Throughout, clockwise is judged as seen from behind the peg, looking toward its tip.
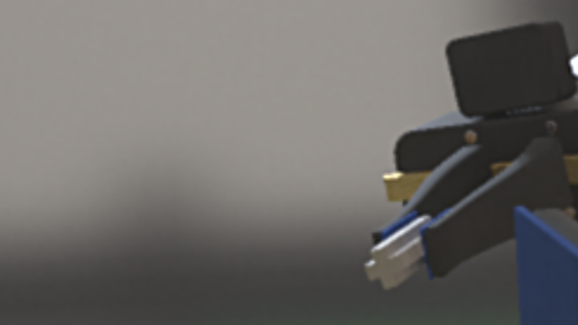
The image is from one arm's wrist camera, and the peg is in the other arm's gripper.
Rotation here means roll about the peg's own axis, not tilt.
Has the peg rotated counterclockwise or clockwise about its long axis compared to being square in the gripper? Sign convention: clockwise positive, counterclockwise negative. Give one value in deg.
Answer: 12.5
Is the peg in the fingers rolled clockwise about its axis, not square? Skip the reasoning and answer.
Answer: Yes
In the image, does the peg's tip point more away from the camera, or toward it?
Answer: Toward
